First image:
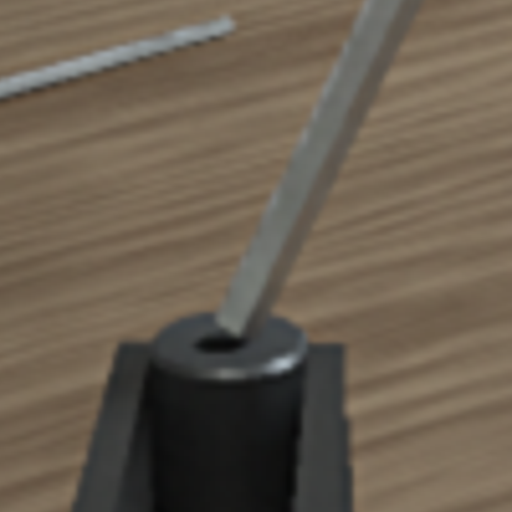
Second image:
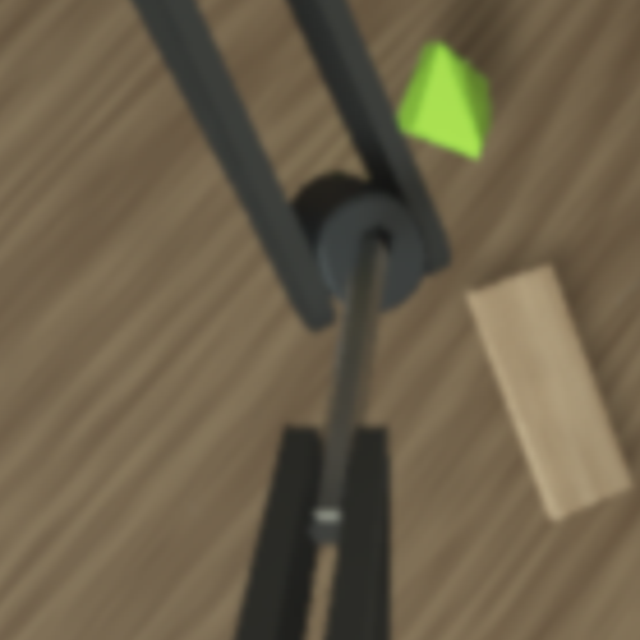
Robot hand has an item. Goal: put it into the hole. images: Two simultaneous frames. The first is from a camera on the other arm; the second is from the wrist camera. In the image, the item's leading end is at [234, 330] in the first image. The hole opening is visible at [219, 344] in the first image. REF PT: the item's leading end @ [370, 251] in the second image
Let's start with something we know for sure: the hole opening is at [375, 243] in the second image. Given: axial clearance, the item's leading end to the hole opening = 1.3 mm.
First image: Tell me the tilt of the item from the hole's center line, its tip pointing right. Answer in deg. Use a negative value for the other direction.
-26
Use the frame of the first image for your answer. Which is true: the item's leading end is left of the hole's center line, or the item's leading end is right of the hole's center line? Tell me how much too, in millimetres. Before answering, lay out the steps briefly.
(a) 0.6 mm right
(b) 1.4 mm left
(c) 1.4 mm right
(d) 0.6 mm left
Tip at [234, 330], hole at [219, 344]
Gap along the axis ≈ 1.3 mm
Pushed straight in, it lands at [235, 343]
Its miss has a component of 15.5 px right
Scale that way ≈ 11.24 px/mm
Offset = 15.5 / 11.24 = 1.4 mm
=> c
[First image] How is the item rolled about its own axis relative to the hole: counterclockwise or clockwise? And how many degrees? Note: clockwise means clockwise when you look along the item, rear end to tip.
Hard to tell from this view: probably between 31° clockwise and 1° counterclockwise. I'd look again from closer, or from another side.
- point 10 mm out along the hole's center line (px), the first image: [217, 237]
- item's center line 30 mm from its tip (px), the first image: [380, 29]
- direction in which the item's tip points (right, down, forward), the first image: [-0.43, 0.89, 0.16]
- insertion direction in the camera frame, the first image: [0.00, 0.97, 0.25]
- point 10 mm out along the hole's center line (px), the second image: [402, 261]
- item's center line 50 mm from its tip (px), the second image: [337, 468]
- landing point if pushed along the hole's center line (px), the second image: [367, 249]
